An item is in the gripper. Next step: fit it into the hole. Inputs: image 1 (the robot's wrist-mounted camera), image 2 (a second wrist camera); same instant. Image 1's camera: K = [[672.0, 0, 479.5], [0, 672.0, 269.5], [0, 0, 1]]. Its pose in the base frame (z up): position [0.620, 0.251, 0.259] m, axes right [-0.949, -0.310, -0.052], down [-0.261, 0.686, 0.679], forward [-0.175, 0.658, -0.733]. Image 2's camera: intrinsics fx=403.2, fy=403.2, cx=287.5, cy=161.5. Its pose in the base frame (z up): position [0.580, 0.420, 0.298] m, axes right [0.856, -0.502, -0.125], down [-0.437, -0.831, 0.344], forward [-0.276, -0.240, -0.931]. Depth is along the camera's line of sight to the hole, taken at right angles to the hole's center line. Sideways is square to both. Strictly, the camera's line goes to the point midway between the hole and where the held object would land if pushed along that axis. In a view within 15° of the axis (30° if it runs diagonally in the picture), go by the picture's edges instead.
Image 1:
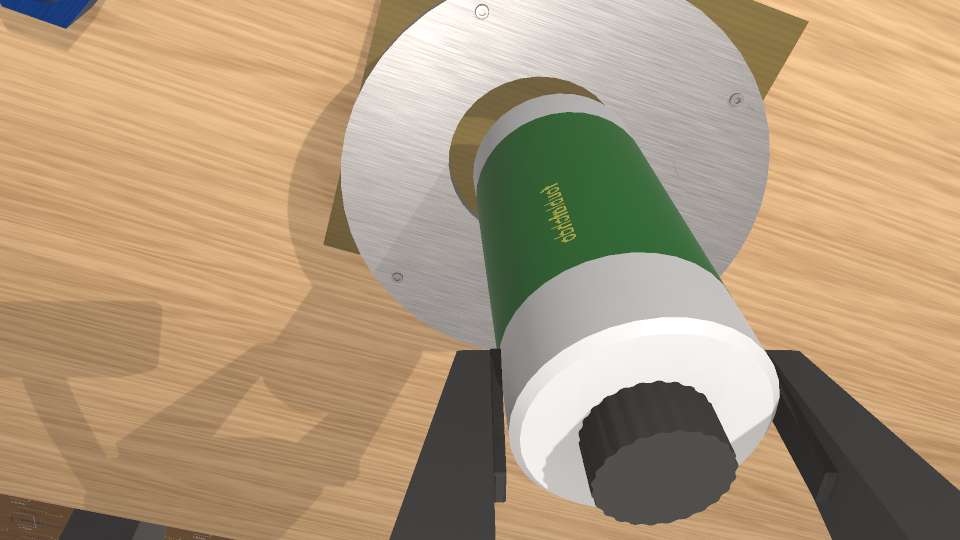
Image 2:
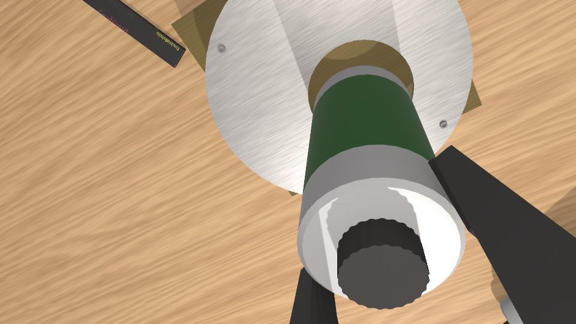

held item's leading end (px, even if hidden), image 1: (553, 169)
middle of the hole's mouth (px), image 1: (535, 162)
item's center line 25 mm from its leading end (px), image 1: (566, 207)
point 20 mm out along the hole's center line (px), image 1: (540, 188)
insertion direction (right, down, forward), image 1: [0.00, -0.55, 0.83]
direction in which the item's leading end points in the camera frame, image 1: [-0.07, -0.57, 0.81]
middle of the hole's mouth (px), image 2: (360, 93)
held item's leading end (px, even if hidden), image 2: (361, 111)
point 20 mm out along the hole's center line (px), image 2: (364, 105)
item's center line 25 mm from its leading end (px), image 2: (364, 130)
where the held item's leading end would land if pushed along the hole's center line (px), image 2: (358, 103)
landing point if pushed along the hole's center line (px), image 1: (550, 153)

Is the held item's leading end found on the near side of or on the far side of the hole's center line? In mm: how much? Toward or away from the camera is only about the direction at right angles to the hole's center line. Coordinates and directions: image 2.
5.4 mm to the far side

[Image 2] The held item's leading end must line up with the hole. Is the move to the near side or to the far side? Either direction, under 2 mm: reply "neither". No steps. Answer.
near side

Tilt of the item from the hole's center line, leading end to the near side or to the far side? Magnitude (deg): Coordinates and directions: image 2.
0°

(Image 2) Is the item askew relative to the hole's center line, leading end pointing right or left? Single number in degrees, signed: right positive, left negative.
4

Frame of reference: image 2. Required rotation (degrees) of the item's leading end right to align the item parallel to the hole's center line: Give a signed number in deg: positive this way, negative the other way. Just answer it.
-4

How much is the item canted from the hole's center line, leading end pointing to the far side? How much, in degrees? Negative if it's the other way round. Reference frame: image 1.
-3

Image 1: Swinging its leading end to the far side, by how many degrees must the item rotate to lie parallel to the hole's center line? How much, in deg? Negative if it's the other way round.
3

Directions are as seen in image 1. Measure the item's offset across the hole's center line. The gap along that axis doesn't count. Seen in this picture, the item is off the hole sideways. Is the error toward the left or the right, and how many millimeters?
Toward the right, 5.5 mm
